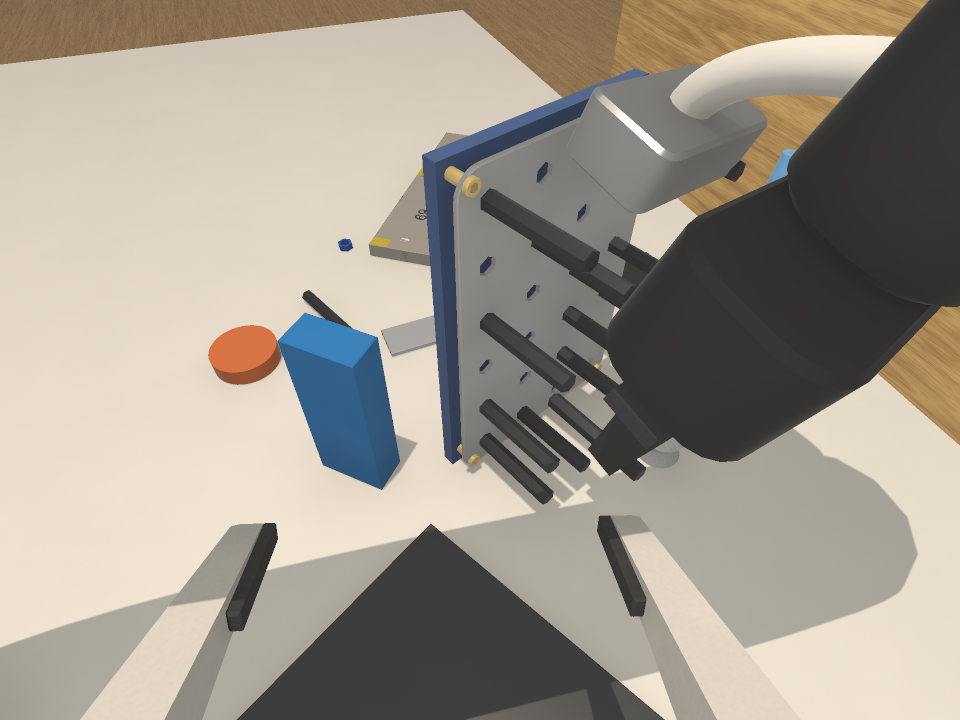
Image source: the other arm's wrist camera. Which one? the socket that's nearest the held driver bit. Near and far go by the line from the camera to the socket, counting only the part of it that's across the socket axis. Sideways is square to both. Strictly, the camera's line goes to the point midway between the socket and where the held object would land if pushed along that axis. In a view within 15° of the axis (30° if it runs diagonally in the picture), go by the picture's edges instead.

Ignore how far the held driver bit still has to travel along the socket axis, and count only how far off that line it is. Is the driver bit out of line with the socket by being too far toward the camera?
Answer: No
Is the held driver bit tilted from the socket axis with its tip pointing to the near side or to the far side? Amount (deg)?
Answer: 2.7° to the far side
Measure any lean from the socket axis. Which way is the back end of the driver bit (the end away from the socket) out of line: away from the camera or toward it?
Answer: Toward it
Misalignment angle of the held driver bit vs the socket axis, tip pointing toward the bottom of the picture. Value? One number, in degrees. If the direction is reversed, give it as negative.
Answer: -1.9
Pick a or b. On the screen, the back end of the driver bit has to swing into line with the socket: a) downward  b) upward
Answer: b
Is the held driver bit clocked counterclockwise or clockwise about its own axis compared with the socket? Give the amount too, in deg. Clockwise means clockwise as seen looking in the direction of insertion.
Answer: Unclear from this view: somewhere between 27.0° clockwise and 1.0° counterclockwise. A closer look or another angle would help.
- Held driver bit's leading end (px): (552, 398)
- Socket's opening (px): (525, 377)
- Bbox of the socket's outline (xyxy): [519, 371, 530, 384]
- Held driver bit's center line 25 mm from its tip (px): (589, 430)
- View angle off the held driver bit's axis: 64.9°
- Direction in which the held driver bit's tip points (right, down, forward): [-0.62, -0.56, 0.55]
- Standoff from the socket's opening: 18 mm
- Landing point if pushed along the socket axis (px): (527, 378)
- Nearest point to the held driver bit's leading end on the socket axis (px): (550, 398)
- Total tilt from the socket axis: 3.3°
